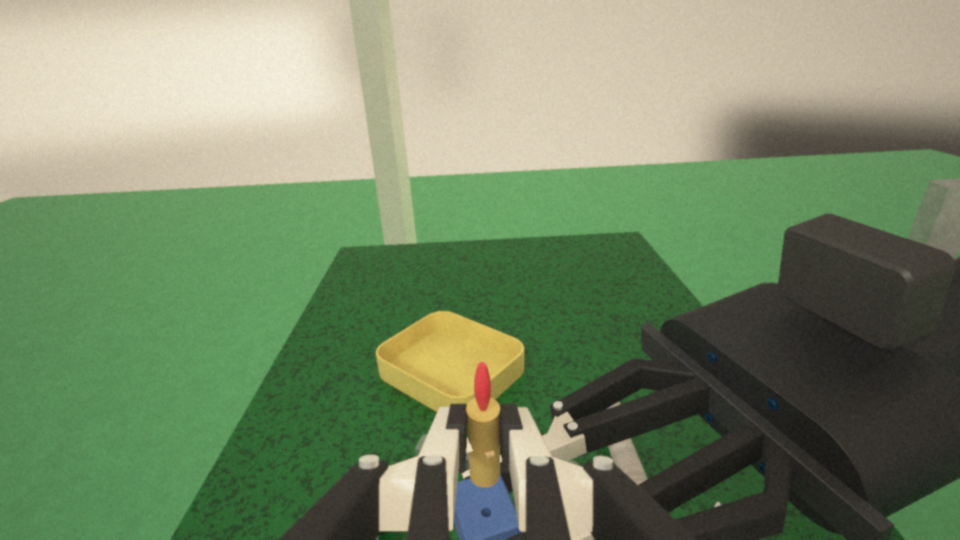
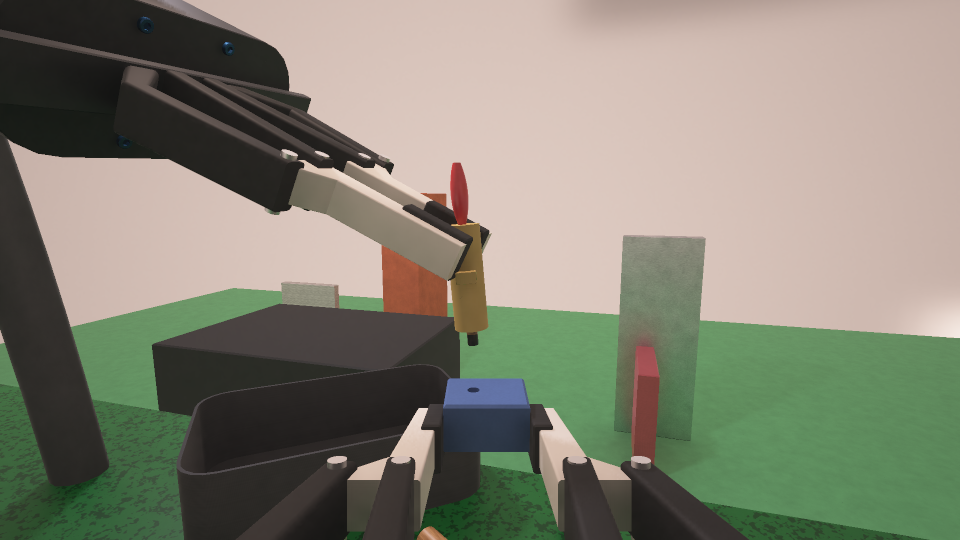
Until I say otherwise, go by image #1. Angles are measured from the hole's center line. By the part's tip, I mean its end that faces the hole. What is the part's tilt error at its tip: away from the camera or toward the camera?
The tip is off by 5° away from the camera.
